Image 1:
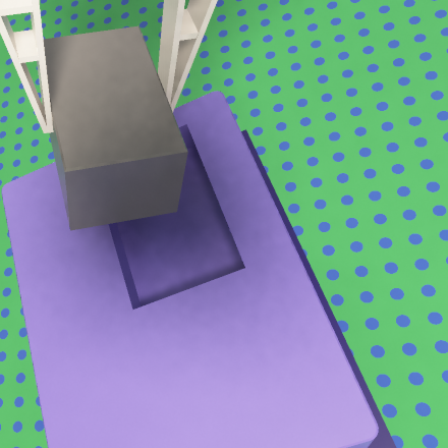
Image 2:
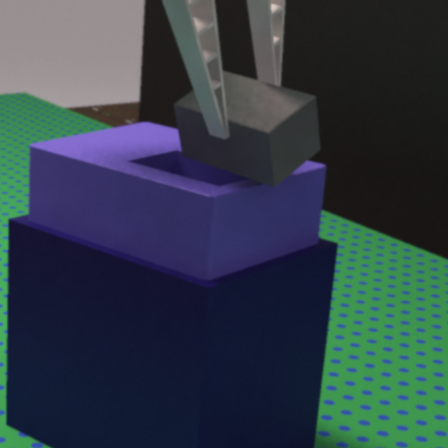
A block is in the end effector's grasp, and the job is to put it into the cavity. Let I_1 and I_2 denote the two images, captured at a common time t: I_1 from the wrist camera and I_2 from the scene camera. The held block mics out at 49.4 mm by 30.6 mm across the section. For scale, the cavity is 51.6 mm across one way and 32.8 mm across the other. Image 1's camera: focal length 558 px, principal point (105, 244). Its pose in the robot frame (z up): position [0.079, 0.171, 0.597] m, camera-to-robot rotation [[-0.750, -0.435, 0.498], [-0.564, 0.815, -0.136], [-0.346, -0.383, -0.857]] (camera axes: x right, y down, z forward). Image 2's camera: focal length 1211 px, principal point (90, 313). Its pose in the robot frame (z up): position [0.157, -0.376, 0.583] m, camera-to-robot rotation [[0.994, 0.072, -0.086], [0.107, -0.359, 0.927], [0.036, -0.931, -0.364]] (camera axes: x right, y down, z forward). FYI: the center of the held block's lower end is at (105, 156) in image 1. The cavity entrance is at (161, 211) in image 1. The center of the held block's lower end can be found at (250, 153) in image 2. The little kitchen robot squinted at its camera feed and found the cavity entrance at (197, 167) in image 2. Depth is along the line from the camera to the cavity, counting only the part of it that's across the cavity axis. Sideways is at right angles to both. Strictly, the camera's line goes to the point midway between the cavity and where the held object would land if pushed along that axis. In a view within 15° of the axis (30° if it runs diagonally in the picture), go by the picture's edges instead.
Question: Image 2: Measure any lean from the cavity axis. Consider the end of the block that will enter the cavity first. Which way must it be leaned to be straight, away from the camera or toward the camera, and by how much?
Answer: Toward the camera, 19.2°

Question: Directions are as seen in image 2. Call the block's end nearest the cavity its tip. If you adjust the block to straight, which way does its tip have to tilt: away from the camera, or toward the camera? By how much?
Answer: Toward the camera, 19.2 degrees

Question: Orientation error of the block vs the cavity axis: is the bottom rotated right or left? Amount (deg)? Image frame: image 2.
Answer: 10.5° right

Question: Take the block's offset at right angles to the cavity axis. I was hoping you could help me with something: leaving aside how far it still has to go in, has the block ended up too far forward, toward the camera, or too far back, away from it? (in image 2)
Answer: forward

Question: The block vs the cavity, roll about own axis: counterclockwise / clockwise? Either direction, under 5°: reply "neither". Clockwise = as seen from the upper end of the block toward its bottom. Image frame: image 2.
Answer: neither

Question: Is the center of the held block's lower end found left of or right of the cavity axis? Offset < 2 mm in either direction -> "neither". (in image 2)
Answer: Right

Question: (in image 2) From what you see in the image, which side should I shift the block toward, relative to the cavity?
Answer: The left
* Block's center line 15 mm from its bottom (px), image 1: (105, 121)
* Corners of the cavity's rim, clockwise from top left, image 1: (91, 165), (186, 124), (245, 267), (132, 309)
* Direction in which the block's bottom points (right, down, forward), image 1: [0.00, 0.54, 0.84]
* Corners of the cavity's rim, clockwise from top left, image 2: (126, 161), (176, 150), (268, 173), (219, 186)
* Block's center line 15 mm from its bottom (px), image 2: (246, 123)
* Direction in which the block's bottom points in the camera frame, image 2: [0.19, 0.76, 0.62]
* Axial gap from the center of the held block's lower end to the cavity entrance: 8.5 mm
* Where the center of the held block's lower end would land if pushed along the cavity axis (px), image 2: (248, 173)
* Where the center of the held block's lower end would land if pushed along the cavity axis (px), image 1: (115, 170)
